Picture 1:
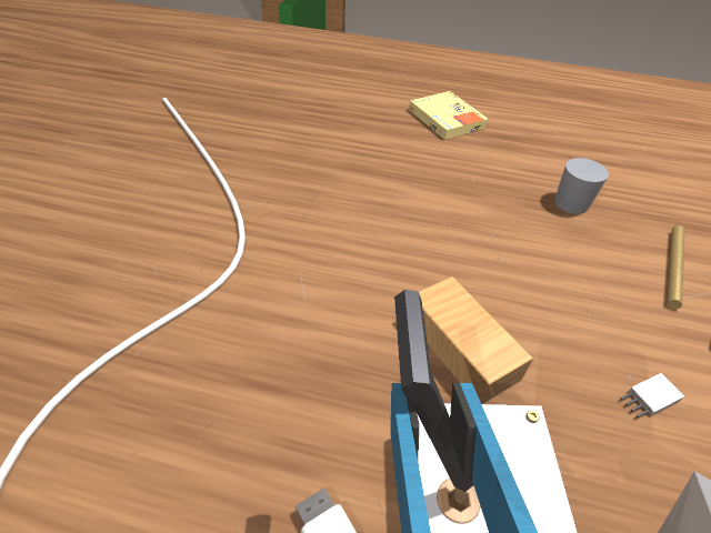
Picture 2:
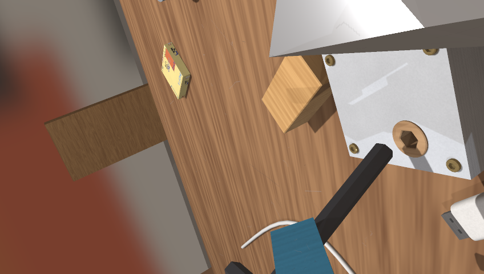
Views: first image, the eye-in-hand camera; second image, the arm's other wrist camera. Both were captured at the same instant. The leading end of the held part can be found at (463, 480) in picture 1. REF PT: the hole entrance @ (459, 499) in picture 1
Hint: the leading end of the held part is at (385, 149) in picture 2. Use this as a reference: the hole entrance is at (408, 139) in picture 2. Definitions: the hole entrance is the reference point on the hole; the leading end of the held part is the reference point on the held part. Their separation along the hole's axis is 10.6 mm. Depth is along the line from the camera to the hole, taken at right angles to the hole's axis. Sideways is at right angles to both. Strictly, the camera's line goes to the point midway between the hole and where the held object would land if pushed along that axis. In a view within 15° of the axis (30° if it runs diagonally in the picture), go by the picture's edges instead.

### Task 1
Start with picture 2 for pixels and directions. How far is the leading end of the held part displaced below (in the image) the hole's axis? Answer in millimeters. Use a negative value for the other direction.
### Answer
-1.7

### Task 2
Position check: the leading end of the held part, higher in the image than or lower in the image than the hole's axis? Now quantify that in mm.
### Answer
Higher, 1.7 mm

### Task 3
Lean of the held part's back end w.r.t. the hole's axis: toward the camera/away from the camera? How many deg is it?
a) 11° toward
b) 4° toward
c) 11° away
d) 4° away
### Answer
c

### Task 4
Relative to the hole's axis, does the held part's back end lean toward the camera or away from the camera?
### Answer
Away

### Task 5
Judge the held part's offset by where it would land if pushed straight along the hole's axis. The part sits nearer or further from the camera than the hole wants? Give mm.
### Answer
Further, 2.6 mm.

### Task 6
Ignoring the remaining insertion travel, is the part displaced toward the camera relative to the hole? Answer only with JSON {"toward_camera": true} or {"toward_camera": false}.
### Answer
{"toward_camera": false}

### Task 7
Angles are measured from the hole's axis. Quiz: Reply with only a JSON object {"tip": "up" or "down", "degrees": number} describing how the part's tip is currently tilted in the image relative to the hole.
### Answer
{"tip": "up", "degrees": 18}

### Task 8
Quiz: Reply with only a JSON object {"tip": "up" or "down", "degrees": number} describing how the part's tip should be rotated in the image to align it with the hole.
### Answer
{"tip": "down", "degrees": 18}
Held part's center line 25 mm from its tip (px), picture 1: (451, 453)
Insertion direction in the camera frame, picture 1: [-0.04, 0.70, 0.72]
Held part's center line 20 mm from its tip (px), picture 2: (357, 184)
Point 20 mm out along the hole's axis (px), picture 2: (375, 160)
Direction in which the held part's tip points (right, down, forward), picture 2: [0.66, -0.70, 0.26]
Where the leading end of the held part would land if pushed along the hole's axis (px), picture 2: (402, 138)
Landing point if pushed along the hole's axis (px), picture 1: (458, 490)
